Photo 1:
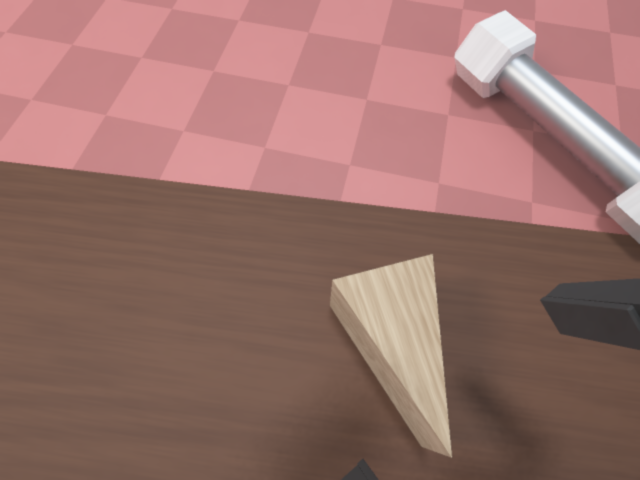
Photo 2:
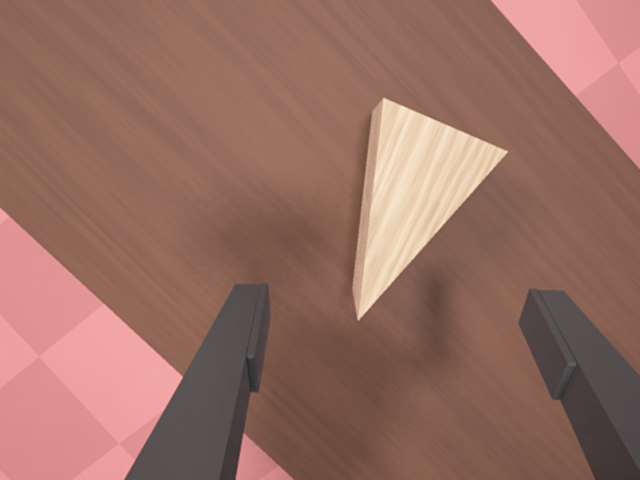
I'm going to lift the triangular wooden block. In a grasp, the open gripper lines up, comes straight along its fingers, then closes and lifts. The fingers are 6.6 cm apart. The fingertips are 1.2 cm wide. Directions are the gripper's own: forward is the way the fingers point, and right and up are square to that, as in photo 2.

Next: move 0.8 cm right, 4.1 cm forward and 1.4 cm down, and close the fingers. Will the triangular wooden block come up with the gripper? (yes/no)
no

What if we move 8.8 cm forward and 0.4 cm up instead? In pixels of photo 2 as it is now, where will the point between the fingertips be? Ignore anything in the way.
[374, 151]

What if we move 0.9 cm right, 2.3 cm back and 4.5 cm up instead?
[491, 192]
